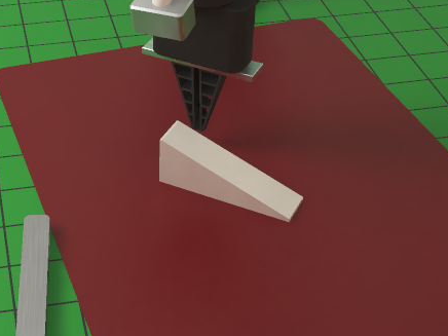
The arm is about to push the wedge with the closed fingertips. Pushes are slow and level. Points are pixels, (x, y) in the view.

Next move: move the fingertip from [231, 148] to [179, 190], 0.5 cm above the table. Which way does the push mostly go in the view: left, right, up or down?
left

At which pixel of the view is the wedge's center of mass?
[212, 171]

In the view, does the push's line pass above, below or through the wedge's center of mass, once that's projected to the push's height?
Above it

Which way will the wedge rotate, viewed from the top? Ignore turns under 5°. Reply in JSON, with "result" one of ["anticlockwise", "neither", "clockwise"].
{"result": "anticlockwise"}
